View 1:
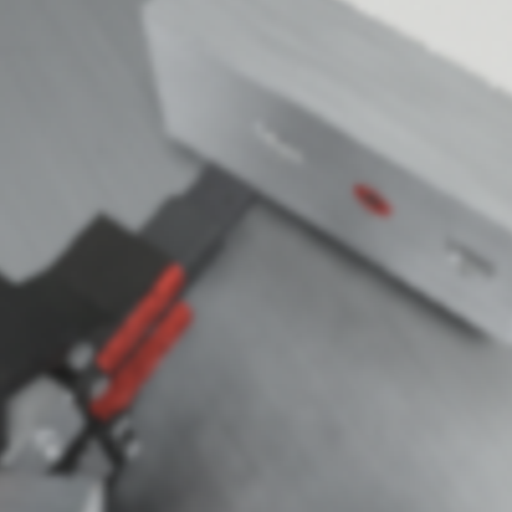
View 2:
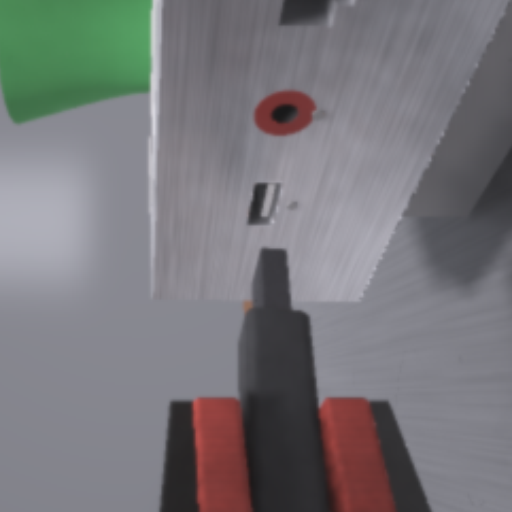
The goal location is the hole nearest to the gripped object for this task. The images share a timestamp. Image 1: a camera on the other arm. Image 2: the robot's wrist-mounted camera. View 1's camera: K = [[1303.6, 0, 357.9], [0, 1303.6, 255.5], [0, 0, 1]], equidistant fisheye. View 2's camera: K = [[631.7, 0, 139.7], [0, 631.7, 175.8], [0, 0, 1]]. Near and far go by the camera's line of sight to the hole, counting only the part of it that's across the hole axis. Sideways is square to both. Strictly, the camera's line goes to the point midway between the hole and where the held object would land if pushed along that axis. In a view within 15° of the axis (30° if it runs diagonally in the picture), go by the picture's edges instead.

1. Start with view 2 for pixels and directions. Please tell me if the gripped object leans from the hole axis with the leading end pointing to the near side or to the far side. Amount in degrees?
far side, 1°
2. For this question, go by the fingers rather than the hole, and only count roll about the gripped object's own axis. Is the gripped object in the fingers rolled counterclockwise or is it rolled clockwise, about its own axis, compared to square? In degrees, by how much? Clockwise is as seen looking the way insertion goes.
0°
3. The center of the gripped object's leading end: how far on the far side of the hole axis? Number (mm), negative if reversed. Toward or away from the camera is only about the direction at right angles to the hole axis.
2.8
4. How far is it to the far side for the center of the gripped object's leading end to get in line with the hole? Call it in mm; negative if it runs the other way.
-2.8
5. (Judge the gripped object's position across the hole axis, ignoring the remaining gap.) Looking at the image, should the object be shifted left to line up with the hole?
No
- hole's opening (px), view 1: x=281, y=145
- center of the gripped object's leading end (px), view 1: x=235, y=179
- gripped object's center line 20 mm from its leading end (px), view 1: x=175, y=247
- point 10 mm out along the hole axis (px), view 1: x=252, y=179
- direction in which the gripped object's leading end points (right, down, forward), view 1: [0.56, -0.70, 0.44]
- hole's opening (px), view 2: x=263, y=204
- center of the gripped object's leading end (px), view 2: x=268, y=267
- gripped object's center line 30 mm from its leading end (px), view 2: x=278, y=441
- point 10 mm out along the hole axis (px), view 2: x=270, y=248
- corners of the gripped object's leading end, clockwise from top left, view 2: x=260, y=246, x=287, y=248, x=275, y=286, x=251, y=284
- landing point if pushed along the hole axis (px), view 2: x=261, y=213
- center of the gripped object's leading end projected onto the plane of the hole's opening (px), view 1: x=270, y=138
